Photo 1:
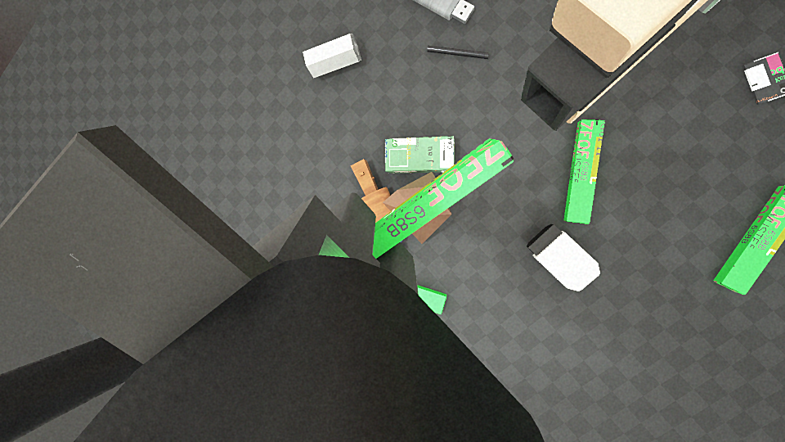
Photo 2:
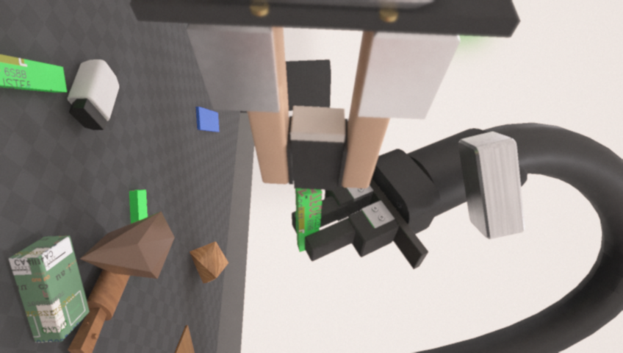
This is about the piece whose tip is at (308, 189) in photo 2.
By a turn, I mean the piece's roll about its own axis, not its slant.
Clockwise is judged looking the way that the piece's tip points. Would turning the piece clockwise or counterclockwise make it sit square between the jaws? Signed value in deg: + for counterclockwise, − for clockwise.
-9

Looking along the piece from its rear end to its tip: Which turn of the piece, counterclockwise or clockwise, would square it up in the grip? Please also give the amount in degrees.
9 degrees clockwise
